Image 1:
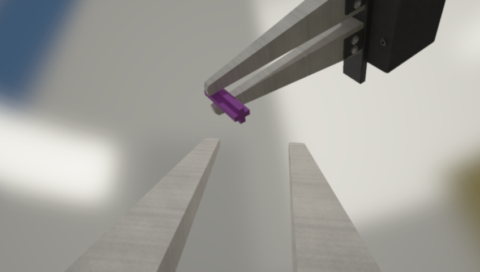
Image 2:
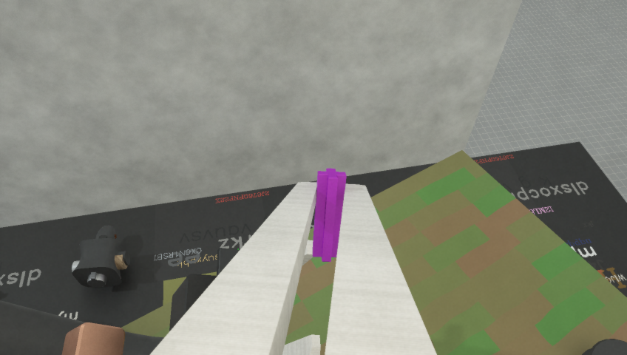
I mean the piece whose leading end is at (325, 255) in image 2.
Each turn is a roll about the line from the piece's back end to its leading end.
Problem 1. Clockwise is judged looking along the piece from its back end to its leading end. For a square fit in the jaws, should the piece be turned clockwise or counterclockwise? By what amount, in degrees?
Clockwise, 9 degrees

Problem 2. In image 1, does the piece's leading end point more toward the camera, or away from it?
Toward

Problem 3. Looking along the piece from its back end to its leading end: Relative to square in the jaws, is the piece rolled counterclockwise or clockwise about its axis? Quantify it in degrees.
Counterclockwise, 9 degrees
